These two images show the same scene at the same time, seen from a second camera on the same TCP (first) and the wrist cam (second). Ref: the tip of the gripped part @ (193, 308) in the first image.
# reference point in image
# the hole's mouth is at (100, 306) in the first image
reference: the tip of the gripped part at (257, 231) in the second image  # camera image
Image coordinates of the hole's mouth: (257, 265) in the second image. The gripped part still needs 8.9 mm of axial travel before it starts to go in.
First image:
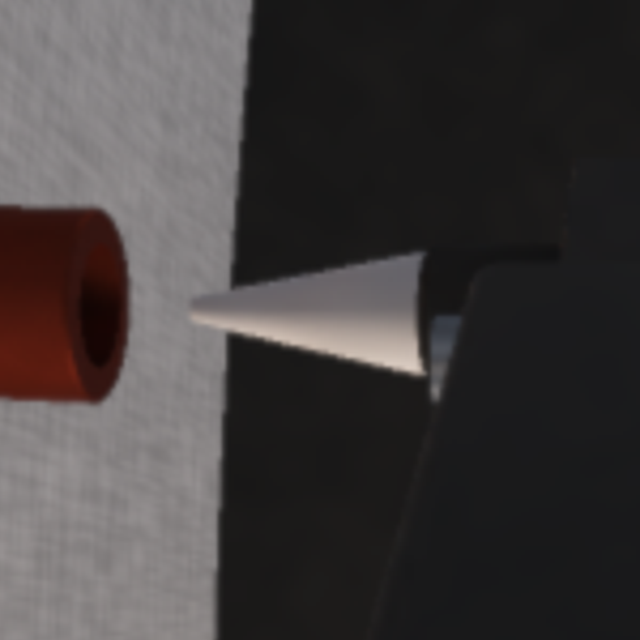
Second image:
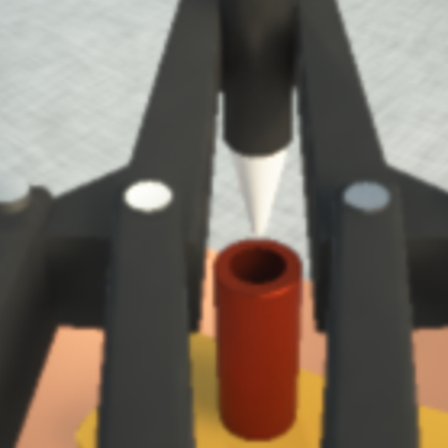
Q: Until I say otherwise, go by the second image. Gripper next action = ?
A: It's lined up and straight, so push it straight in.
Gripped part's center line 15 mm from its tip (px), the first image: (356, 312)
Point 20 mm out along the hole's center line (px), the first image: (313, 311)
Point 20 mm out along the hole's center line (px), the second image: (257, 185)
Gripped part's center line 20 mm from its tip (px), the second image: (257, 146)
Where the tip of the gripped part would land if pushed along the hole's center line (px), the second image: (257, 265)
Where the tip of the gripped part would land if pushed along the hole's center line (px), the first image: (100, 306)

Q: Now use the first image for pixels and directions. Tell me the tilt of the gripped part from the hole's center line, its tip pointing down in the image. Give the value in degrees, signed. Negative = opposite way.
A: 0
